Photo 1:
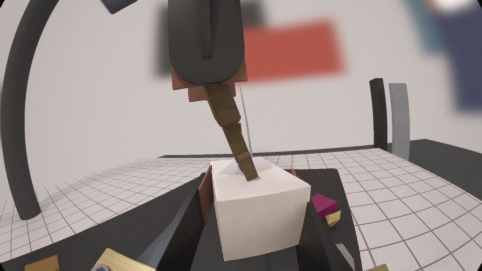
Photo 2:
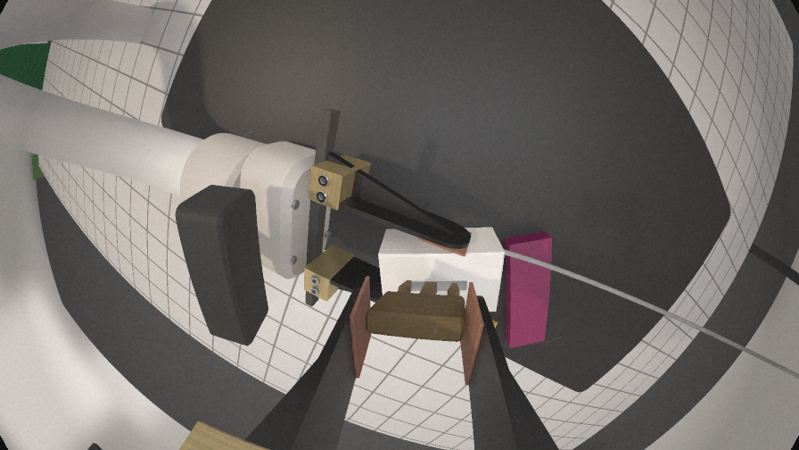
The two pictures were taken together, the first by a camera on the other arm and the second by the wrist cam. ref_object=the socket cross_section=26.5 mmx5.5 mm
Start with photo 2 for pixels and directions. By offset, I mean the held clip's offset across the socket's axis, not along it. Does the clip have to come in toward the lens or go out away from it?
out

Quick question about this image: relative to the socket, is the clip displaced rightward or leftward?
It's displaced leftward.

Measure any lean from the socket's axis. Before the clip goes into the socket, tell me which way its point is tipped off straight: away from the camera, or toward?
Away

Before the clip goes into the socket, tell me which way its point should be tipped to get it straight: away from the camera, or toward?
Toward

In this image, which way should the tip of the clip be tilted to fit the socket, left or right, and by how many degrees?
Left, 6.3 degrees
